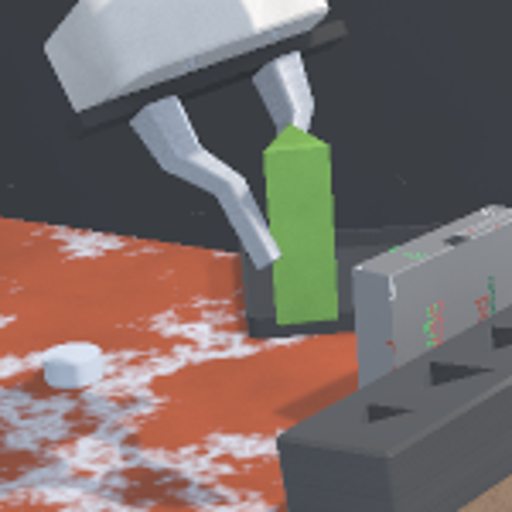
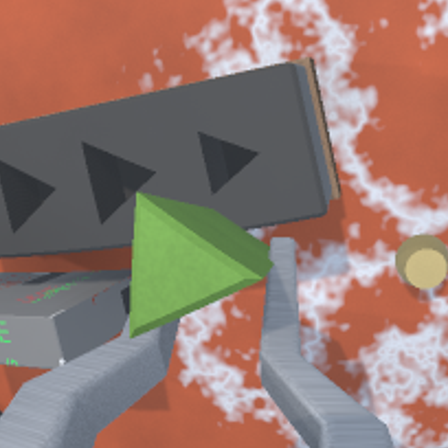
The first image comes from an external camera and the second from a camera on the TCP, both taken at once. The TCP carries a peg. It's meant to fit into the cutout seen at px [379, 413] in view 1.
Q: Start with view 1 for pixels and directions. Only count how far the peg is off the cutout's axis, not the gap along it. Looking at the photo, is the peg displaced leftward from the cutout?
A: Yes

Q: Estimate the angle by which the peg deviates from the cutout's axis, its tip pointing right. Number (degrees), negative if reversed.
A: -5

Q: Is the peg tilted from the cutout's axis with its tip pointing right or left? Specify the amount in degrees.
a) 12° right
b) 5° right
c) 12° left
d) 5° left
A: d

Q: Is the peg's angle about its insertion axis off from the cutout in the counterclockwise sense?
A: No.

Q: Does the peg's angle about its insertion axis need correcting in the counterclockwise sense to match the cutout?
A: Yes.

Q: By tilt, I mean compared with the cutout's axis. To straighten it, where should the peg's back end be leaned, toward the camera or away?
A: It should be leaned away from the camera.

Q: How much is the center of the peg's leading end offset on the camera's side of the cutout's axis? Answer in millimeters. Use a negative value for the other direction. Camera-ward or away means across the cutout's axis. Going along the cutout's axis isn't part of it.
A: -7.7

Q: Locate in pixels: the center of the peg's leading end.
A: (305, 314)

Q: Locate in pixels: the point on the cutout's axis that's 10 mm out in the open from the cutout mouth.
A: (375, 386)

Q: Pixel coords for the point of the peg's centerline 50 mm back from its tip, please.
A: (297, 188)

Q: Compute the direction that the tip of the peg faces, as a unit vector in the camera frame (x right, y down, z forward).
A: [0.00, 0.78, 0.62]

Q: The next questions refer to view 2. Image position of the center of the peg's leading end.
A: (234, 250)

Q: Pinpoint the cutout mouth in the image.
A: (222, 160)

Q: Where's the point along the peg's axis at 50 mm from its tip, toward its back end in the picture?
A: (198, 263)

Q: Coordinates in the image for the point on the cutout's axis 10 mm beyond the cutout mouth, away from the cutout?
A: (215, 165)

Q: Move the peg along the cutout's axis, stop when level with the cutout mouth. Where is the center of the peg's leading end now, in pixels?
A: (259, 215)

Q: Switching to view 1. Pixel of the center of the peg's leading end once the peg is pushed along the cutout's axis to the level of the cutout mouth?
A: (321, 414)

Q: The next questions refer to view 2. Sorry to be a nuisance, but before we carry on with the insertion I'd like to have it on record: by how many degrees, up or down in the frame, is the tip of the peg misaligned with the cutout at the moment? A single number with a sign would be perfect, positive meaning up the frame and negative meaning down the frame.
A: -16°

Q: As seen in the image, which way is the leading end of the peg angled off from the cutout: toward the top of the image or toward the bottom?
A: bottom
